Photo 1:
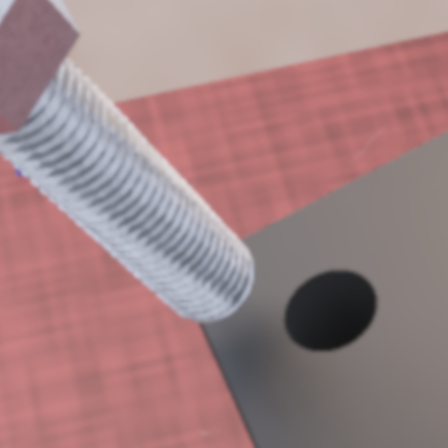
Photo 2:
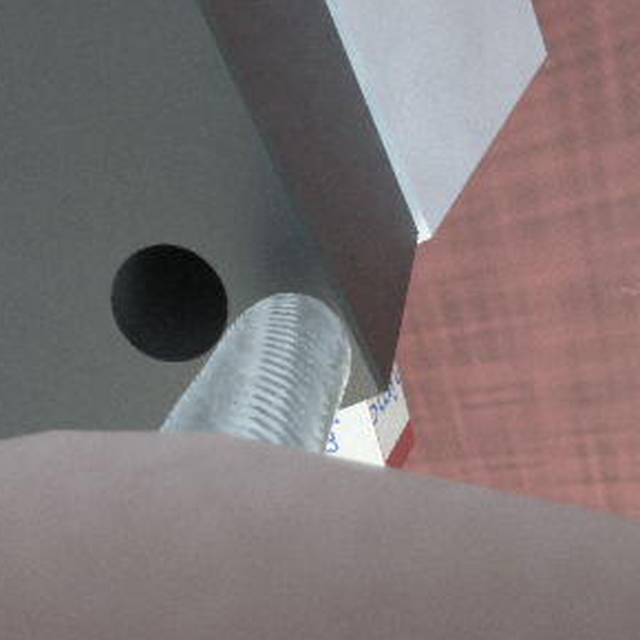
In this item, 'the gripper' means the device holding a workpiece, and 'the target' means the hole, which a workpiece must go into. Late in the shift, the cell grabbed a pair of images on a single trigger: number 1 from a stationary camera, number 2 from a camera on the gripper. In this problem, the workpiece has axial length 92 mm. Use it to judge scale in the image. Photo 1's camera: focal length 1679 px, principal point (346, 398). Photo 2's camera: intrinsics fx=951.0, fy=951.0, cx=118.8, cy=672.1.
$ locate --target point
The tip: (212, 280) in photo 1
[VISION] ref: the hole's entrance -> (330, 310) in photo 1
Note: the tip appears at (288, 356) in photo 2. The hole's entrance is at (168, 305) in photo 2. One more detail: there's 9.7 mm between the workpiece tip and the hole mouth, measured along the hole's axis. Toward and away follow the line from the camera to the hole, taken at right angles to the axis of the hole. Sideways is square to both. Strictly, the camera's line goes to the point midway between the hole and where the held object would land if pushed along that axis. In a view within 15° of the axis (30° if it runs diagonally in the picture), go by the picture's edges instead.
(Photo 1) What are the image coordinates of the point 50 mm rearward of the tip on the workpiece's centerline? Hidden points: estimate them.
(75, 146)
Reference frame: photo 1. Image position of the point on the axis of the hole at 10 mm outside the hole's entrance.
(312, 277)
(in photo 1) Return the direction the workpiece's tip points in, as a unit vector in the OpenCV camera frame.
[0.31, 0.32, 0.90]
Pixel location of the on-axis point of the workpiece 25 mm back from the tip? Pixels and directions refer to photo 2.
(255, 425)
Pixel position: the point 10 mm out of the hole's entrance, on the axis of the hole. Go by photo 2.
(149, 340)
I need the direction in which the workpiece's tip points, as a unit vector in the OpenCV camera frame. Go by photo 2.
[0.28, -0.55, 0.79]
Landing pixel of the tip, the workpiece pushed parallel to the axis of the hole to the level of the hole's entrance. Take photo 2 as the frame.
(300, 320)
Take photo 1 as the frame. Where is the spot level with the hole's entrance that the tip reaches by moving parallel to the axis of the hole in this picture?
(232, 312)
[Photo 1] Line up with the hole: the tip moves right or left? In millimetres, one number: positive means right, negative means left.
15
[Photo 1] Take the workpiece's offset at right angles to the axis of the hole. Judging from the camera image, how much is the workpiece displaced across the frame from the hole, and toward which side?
15 mm toward the left
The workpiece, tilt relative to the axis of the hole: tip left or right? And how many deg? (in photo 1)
Right, 7°
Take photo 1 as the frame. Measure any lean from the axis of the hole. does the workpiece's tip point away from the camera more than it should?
yes
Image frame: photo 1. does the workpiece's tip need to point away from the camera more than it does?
no
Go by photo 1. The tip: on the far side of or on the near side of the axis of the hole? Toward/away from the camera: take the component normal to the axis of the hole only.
Far side
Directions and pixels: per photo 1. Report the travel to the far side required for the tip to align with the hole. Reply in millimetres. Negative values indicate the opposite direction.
-10
